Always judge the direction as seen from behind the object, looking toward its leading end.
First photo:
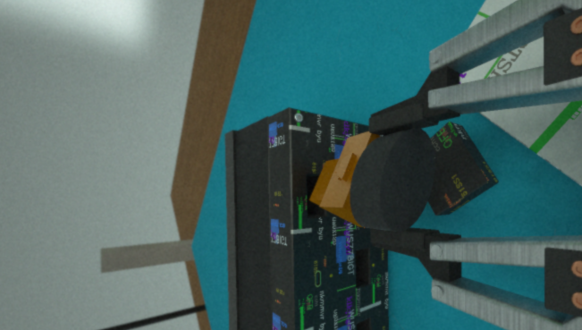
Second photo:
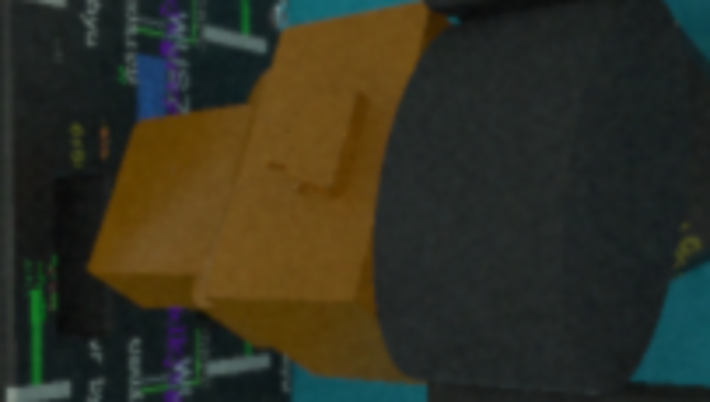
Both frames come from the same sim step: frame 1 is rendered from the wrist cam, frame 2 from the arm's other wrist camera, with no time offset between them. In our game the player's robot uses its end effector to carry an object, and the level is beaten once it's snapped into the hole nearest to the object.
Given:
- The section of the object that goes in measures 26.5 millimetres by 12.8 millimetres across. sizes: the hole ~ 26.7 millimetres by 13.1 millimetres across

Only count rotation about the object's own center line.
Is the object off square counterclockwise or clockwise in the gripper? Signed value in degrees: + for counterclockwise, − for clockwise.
-26
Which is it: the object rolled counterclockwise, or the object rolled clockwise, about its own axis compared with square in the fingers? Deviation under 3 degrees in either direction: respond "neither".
Clockwise
